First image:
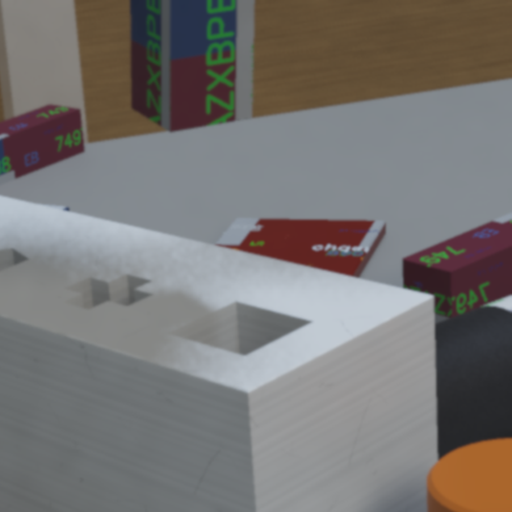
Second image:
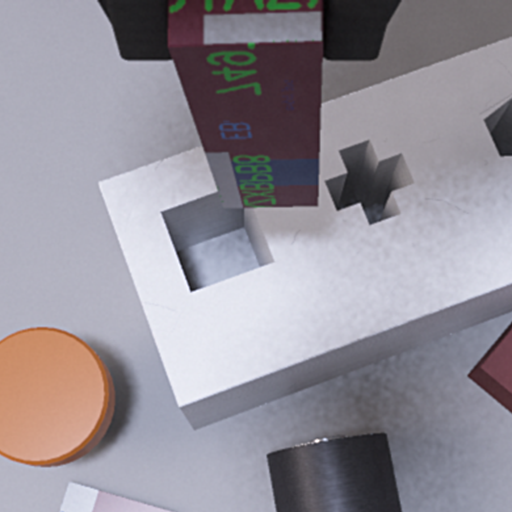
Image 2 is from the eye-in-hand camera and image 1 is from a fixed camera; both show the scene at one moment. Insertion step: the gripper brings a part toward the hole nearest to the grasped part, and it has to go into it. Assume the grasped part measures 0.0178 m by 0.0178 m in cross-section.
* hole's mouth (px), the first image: [240, 327]

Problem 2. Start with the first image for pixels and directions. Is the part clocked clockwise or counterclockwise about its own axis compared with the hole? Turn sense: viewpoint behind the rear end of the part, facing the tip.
clockwise
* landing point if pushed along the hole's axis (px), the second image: [266, 228]
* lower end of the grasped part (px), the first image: [190, 113]
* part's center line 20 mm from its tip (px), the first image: [191, 15]
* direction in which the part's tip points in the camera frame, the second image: [0.06, 0.15, 0.99]

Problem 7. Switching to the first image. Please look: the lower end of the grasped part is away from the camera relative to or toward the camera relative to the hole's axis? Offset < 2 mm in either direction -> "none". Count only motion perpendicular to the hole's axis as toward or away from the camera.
away

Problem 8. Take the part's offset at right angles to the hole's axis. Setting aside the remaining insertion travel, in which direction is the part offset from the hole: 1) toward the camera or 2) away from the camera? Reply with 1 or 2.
2
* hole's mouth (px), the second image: [217, 236]

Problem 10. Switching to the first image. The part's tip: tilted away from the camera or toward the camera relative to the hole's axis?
away

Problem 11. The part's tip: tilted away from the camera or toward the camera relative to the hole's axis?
away

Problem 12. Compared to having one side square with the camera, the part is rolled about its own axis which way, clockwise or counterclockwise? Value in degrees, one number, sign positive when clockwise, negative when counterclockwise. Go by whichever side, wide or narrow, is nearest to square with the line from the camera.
-27
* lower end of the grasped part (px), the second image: [270, 162]
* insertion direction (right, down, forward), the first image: [0.14, 0.92, 0.38]

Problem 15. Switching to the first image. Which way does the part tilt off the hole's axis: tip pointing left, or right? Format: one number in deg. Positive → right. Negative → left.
-4

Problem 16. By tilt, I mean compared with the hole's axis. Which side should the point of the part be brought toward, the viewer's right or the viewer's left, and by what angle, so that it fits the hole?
The viewer's right, 4°
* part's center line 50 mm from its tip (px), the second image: [255, 51]
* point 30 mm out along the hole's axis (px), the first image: [230, 188]
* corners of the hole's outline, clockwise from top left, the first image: [167, 333], [235, 301], [314, 321], [245, 356]
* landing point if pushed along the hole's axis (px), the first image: [205, 312]
